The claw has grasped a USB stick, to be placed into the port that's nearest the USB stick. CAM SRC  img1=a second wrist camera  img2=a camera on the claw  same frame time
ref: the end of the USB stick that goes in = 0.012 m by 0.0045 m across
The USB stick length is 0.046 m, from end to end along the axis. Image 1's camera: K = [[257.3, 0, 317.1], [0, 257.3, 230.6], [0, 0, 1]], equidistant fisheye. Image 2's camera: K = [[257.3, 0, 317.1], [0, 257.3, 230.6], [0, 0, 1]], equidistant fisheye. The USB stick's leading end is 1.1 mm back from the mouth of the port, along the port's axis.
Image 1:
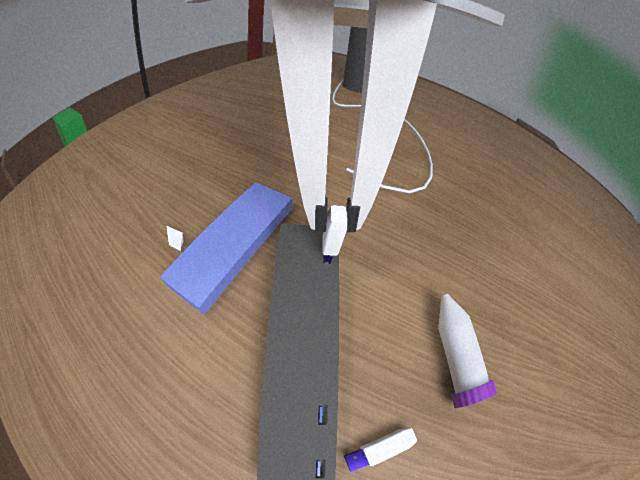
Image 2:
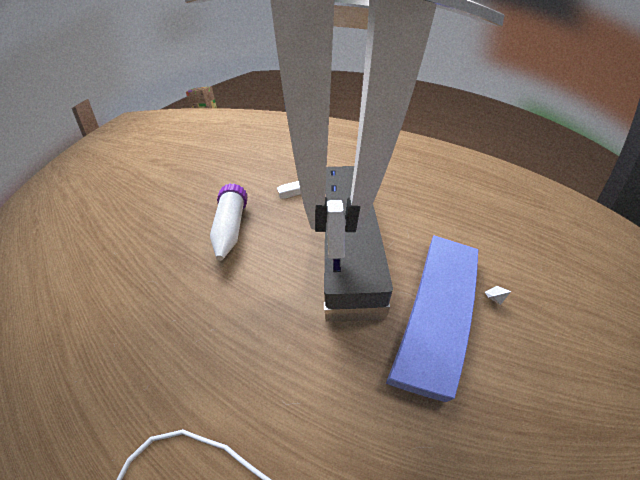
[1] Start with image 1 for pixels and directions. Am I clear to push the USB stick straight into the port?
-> Not yet. Turn the USB stick 2 degrees clockwise, as seen from its tail end. Then push it straight in.
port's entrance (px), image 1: [327, 255]
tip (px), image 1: [327, 254]
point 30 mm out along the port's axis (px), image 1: [333, 231]
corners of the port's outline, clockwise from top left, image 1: [323, 247], [331, 248], [330, 264], [323, 263]
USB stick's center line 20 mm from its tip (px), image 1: [331, 239]
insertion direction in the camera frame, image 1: [-0.10, 0.56, 0.82]
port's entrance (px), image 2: [336, 265]
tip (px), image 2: [336, 264]
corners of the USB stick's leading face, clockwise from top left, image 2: [332, 258], [339, 257], [340, 270], [333, 270]
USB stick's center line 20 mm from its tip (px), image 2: [335, 241]
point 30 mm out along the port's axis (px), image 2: [336, 230]
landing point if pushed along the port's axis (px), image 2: [336, 265]
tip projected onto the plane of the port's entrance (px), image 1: [327, 255]
